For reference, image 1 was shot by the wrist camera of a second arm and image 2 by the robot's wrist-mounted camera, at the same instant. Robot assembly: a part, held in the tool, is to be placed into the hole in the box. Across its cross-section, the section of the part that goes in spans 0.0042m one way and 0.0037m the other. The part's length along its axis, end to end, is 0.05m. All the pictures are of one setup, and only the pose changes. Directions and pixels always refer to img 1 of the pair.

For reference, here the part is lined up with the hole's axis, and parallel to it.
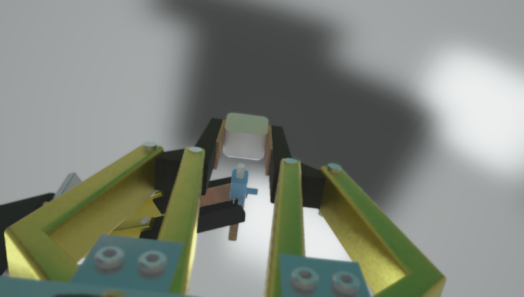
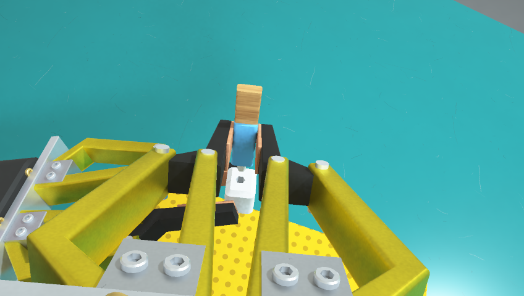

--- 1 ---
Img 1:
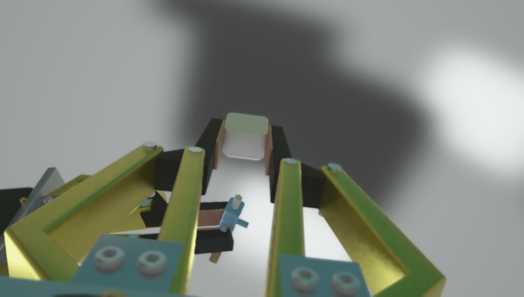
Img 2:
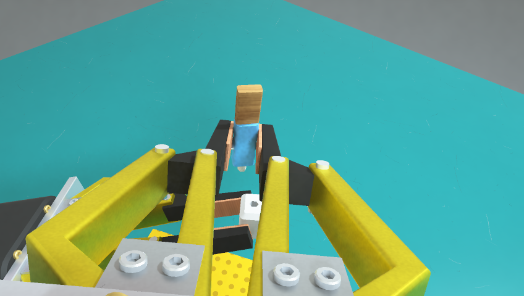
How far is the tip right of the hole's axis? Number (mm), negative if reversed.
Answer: 0.6

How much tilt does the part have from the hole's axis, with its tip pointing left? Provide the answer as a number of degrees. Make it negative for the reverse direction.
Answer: -10

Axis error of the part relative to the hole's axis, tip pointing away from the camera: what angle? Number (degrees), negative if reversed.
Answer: -2

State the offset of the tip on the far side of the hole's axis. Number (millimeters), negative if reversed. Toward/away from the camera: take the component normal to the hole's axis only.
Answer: -7.5

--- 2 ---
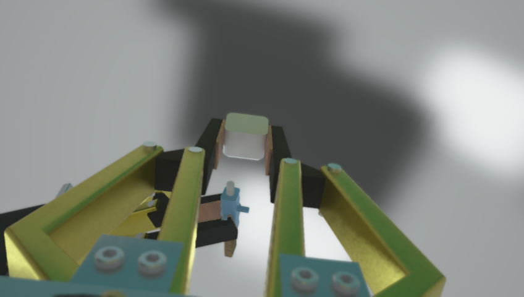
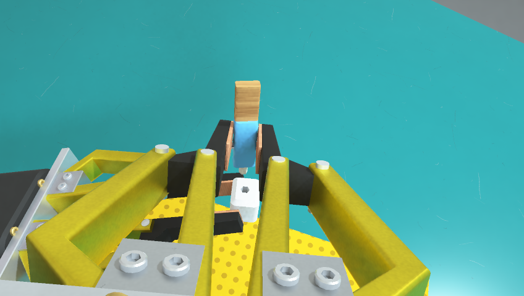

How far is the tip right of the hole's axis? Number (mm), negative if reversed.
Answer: -4.3

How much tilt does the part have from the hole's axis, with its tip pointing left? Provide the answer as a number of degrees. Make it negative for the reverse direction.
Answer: 5

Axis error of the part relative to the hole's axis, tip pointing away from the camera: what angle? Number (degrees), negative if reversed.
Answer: 2

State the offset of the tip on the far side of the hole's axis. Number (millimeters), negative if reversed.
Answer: -1.8
